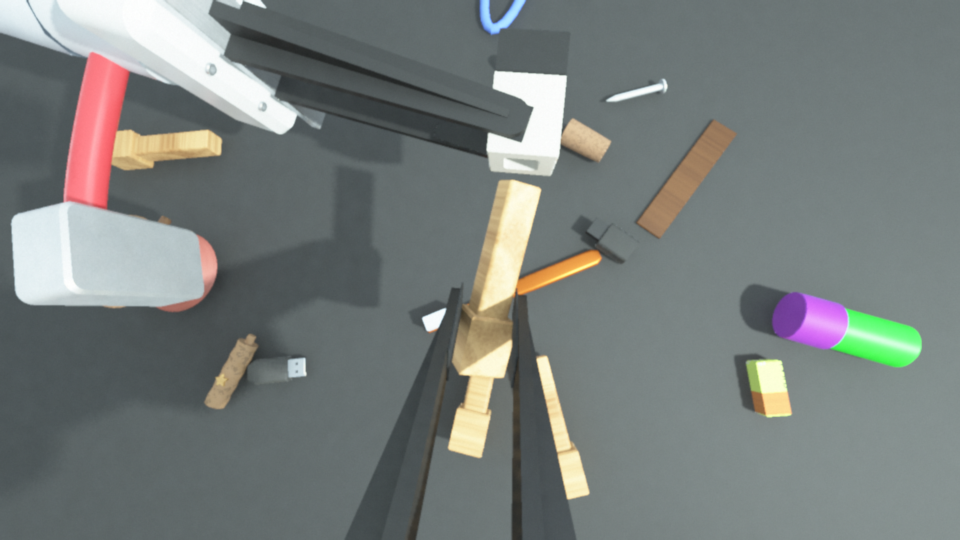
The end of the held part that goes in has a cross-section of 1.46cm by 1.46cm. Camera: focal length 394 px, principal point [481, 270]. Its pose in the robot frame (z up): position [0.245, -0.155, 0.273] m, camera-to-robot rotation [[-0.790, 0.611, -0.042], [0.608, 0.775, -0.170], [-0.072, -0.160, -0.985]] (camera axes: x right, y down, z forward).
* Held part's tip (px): [519, 184]
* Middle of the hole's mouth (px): [521, 164]
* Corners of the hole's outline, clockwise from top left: [503, 157], [540, 160], [537, 170], [504, 168]
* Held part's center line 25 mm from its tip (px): [505, 242]
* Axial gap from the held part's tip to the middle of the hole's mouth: 9.1 mm
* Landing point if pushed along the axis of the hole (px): [521, 162]
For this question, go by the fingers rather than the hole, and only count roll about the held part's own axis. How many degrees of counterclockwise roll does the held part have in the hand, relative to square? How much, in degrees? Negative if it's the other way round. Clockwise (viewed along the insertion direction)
-21
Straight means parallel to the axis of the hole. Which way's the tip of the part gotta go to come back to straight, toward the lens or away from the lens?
Away
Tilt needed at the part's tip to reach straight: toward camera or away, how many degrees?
Away, 8°
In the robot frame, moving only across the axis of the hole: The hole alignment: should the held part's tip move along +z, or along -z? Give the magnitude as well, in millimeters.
2.7 mm -z
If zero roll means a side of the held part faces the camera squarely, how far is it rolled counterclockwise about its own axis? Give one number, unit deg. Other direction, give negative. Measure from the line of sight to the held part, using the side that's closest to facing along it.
-23
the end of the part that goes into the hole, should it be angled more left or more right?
left
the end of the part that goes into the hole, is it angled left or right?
right
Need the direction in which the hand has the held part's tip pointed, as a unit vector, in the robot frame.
[-0.77, -0.58, 0.26]
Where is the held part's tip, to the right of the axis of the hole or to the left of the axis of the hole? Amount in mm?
0.2 mm right
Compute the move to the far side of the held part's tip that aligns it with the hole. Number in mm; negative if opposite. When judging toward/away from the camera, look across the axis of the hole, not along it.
+2.7
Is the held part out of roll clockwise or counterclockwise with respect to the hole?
Clockwise
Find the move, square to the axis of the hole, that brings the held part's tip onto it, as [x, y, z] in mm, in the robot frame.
[-0.1, -0.4, -2.7]
